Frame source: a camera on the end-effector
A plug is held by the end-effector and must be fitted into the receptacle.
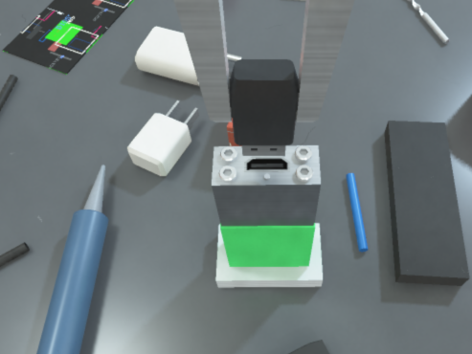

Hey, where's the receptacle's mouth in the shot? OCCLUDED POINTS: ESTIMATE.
(267, 164)
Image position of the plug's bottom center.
(263, 150)
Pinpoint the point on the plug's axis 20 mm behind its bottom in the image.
(263, 113)
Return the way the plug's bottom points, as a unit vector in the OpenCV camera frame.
[0.00, 0.47, 0.88]
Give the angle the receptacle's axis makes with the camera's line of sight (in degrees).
33.3
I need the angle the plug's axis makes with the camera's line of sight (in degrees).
32.8
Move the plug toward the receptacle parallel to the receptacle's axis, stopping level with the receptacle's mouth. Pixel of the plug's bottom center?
(264, 165)
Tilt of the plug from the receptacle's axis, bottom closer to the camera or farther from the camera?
farther
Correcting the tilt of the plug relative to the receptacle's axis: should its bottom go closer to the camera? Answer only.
yes
